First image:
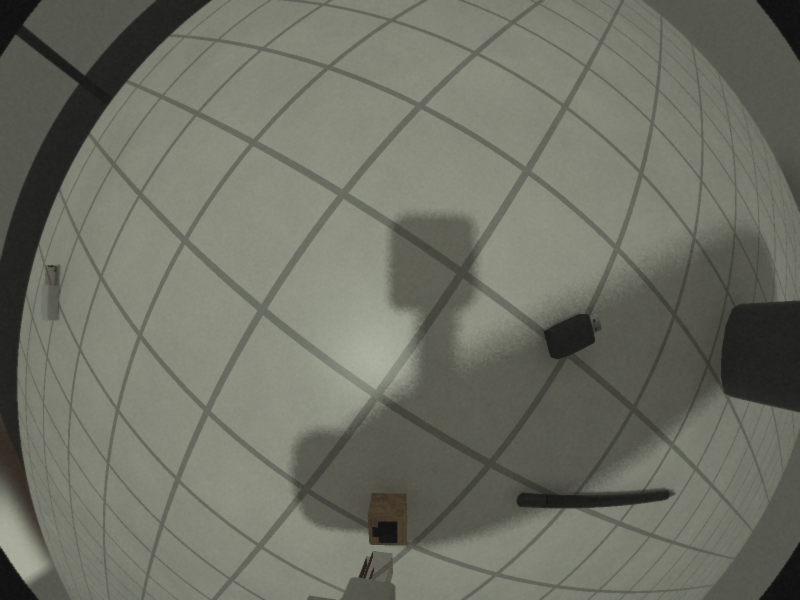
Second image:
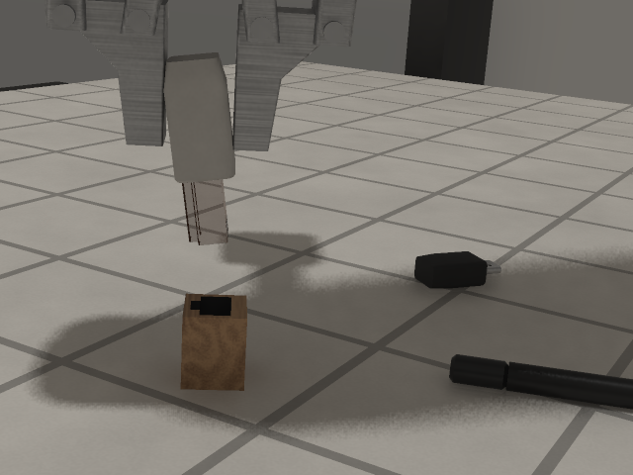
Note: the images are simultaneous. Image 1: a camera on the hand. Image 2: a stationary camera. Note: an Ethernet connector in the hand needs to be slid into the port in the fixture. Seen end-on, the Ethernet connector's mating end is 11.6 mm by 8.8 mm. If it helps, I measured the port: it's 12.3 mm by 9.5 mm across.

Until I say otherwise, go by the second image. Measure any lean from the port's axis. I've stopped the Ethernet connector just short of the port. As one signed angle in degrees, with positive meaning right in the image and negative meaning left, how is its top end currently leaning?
-8°
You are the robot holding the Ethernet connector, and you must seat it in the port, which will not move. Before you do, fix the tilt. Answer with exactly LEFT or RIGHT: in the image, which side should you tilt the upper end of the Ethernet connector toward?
RIGHT
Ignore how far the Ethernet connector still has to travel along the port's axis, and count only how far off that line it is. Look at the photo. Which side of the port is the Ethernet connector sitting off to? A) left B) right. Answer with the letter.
A
